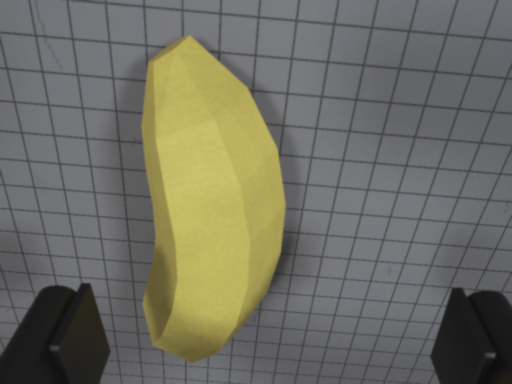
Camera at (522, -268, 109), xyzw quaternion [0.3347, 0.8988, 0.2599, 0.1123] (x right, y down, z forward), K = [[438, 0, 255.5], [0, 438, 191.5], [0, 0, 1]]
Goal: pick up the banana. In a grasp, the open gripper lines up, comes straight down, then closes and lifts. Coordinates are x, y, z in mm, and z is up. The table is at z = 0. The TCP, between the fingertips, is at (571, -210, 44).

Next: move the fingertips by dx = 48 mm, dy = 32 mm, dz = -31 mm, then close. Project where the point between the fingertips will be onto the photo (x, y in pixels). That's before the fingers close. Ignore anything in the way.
(224, 357)

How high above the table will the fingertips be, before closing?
13 mm

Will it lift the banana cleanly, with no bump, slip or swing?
No.

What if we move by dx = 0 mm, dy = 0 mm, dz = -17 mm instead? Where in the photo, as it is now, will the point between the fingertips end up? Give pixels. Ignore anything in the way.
(269, 267)

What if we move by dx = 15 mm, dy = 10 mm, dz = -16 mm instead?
(251, 317)
